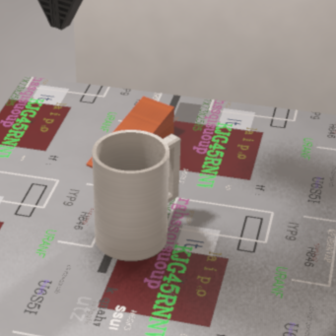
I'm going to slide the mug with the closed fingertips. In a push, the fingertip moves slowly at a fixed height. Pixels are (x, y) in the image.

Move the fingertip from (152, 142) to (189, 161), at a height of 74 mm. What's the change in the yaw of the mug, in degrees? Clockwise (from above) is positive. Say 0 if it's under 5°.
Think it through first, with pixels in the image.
In the image, it goes mostly right.
The center of mass is at (135, 197). Projected to the push's height, it's at (135, 173).
The push's line passes above the center of mass.
Pushing right, above the center of mass, turns it clockwise.
Answer: 38
